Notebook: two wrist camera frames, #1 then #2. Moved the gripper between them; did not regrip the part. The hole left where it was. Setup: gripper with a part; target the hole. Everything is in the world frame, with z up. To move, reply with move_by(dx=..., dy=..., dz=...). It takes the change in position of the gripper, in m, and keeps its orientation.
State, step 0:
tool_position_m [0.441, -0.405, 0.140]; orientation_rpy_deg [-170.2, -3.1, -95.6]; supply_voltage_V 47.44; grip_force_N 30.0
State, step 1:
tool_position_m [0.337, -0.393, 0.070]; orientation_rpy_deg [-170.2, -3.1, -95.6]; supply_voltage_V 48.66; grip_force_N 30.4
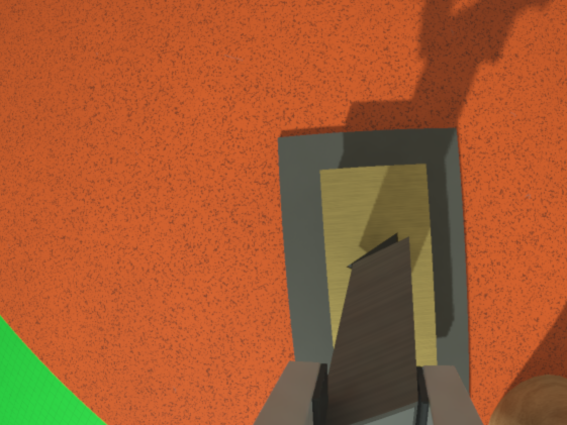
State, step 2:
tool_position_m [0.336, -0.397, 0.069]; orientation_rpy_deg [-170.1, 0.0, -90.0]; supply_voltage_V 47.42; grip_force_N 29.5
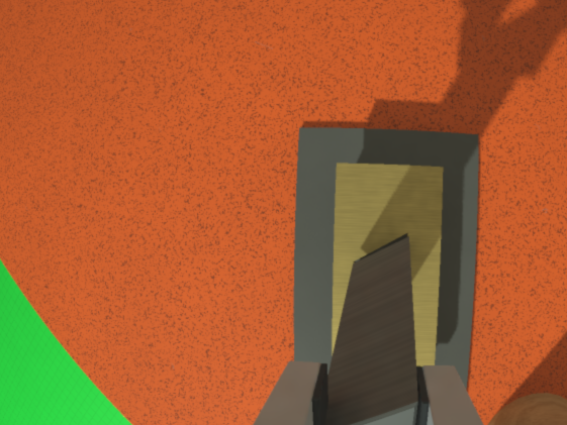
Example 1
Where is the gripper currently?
[0.336, -0.397, 0.069]
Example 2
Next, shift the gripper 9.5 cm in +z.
move_by(dx=0.000, dy=0.000, dz=0.095)
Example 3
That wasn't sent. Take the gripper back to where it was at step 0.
move_by(dx=0.105, dy=-0.008, dz=0.071)
